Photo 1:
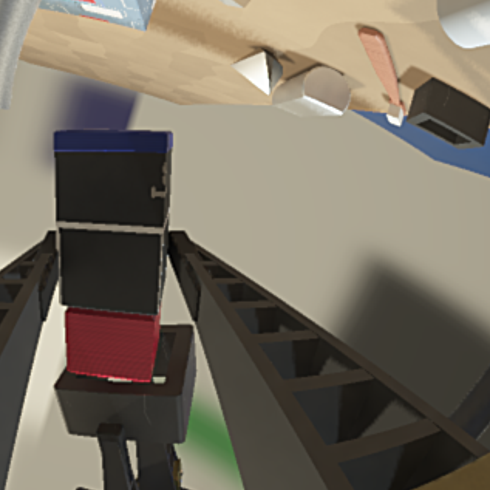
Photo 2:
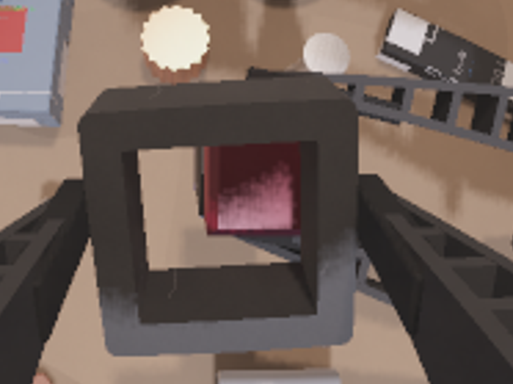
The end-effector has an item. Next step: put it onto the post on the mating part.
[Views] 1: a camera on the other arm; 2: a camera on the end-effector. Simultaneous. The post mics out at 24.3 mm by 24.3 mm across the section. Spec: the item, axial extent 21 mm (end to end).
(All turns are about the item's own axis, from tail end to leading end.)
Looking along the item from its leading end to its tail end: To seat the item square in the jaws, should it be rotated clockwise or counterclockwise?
counterclockwise
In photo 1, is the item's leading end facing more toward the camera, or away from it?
toward
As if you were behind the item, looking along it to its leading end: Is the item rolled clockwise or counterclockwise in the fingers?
counterclockwise
